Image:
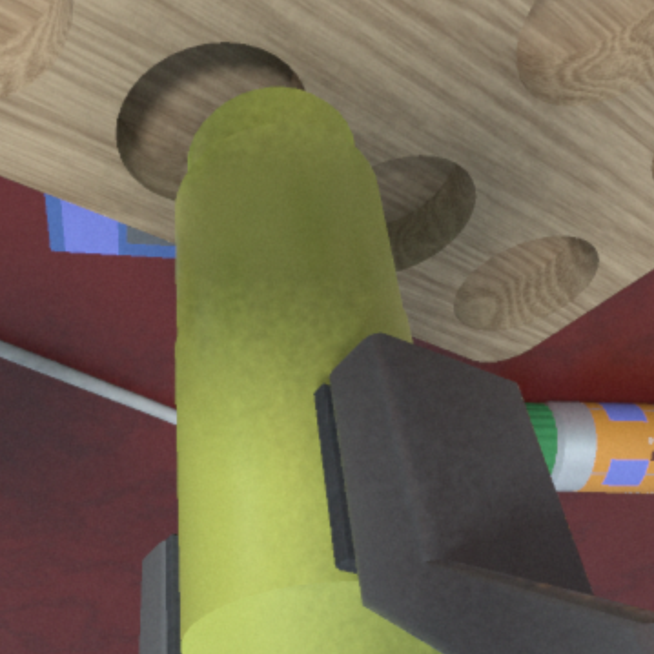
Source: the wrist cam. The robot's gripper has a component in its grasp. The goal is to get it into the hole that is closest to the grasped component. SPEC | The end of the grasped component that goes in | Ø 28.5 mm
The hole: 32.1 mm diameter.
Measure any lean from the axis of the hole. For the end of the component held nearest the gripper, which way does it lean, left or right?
left

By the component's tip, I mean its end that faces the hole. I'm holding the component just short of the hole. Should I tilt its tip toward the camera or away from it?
Toward the camera.

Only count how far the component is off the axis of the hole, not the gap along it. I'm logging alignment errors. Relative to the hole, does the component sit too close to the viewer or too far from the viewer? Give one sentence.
It sits too far from the viewer.

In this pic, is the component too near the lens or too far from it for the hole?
Too far

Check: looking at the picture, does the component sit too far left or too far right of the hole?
Too far right

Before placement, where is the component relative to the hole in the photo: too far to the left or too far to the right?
It's too far to the right.
